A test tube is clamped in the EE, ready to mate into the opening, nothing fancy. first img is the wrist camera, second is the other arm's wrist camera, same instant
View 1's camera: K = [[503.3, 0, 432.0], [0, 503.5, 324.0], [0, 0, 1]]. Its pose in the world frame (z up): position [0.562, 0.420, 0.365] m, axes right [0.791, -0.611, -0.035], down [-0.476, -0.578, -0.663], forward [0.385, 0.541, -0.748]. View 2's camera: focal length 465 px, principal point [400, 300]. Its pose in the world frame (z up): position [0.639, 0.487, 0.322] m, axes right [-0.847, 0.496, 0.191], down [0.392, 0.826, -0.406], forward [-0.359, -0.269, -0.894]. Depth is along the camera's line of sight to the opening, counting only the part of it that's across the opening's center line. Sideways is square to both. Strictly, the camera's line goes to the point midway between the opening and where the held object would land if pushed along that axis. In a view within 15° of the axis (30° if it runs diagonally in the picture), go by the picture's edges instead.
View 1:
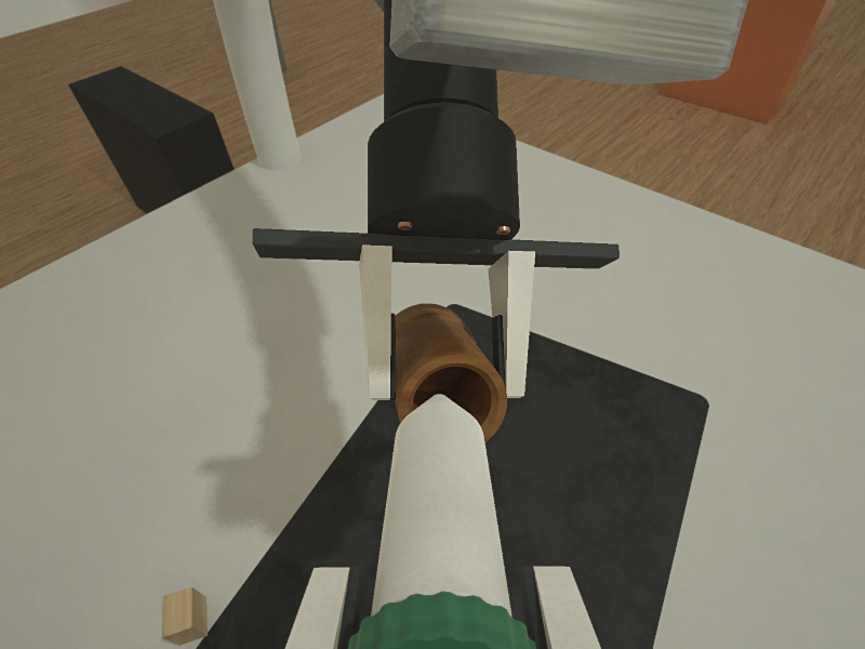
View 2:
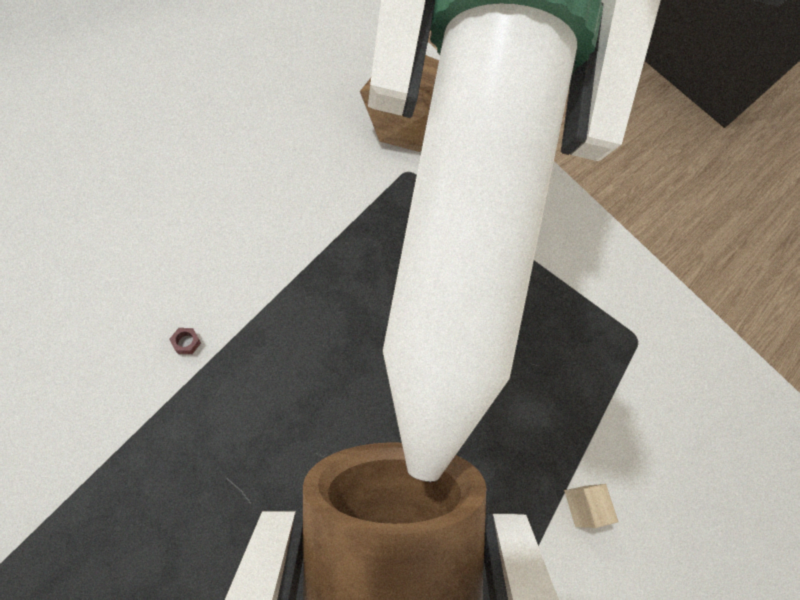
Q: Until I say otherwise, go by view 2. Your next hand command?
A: Tilt the test tube's rear end 10.0 degrees to the left and 4.5 degrees toward the viewer, pivoting on its tip. Shift the test tube 6 mm to the left and 3 mm away from the viewer. Then push it straight in.
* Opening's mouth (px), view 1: [453, 406]
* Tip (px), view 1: [439, 402]
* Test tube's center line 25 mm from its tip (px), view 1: [439, 447]
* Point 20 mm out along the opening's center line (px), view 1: [468, 436]
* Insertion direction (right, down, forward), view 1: [-0.17, -0.29, 0.94]
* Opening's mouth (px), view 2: [394, 479]
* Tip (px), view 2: [423, 473]
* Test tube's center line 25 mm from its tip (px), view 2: [447, 353]
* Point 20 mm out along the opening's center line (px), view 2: [396, 386]
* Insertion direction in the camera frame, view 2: [-0.01, 0.99, 0.11]
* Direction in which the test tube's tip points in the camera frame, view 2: [-0.19, 0.98, 0.03]
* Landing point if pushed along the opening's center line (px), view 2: [423, 487]
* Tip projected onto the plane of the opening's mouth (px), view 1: [437, 399]
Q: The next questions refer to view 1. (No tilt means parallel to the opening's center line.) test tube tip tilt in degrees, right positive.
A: 11.0
